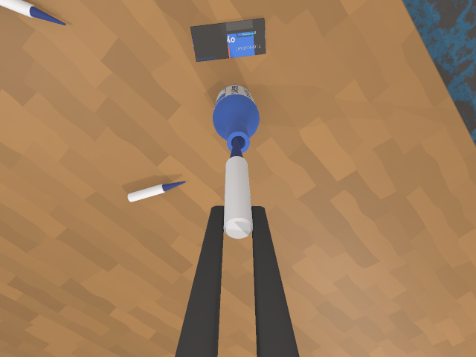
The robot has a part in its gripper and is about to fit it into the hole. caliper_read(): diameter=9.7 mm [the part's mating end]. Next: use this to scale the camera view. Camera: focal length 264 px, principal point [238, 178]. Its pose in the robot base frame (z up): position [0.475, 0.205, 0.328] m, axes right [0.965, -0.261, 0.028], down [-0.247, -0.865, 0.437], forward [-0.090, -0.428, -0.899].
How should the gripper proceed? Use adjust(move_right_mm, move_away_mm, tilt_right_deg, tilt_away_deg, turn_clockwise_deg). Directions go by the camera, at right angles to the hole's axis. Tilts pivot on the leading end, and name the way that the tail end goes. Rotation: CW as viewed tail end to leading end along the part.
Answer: adjust(1.4, 4.7, 1, -9, 0)
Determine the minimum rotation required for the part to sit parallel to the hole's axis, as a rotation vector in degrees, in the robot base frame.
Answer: [-9, 3, 0]
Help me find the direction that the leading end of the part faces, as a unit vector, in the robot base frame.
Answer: [0.05, 0.16, -0.99]
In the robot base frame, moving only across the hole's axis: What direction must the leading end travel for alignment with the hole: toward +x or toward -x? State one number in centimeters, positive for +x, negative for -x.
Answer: 0.05
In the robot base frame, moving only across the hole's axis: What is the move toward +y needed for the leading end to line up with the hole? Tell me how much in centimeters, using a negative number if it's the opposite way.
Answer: -0.49
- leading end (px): [235, 139]
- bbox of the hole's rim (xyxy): [231, 135, 245, 149]
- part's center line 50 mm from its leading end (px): [237, 183]
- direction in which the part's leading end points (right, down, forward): [-0.02, -0.58, 0.81]
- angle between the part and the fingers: 5.3°
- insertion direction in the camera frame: [-0.03, -0.44, 0.90]
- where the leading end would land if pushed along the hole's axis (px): [235, 136]
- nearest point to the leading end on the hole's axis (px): [238, 145]
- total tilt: 9.5°
